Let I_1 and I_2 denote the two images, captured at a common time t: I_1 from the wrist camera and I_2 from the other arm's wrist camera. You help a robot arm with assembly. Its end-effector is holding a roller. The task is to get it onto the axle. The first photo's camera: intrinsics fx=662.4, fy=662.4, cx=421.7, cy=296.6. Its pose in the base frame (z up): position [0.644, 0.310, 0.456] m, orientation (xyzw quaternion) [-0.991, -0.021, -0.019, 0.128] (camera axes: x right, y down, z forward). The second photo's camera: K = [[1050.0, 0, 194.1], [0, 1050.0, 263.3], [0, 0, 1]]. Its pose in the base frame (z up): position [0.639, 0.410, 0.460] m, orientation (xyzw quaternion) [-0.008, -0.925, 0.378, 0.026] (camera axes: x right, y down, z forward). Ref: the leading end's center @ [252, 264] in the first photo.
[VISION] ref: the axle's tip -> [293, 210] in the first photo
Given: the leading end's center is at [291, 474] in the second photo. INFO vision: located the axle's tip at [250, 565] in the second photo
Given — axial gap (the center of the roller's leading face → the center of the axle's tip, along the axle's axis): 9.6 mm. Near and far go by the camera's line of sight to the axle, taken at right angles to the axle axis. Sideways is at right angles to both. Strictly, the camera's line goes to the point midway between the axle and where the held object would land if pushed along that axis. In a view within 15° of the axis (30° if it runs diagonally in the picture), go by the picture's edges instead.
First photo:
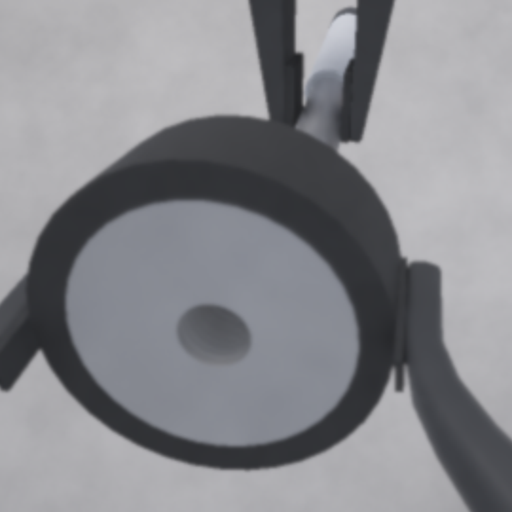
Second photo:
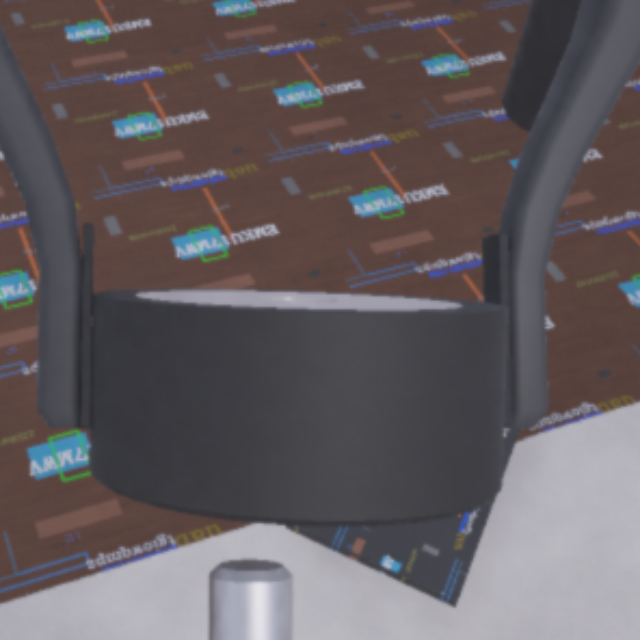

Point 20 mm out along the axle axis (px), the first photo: [271, 280]
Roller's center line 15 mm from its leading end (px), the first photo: [226, 313]
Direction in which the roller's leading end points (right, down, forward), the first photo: [0.02, -0.50, 0.87]
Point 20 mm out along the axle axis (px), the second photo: [249, 386]
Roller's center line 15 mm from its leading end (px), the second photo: [295, 347]
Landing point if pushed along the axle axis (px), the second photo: [292, 557]
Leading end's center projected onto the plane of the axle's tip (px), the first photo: [263, 233]

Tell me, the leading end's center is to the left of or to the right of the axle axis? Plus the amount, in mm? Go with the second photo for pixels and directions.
5 mm right

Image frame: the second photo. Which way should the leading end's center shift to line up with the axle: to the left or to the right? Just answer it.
Left

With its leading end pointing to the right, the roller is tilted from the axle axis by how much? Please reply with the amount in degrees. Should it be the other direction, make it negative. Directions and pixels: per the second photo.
-2

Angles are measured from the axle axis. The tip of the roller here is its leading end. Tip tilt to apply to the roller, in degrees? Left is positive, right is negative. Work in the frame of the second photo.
-2°

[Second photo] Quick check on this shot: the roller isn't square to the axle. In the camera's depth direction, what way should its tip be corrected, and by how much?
Toward the camera, 7°

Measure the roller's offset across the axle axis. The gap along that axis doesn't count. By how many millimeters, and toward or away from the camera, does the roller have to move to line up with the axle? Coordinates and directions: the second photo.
5 mm toward the camera.

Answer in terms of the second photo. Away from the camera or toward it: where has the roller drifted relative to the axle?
Away from it

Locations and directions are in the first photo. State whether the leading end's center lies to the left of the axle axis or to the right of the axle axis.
Left
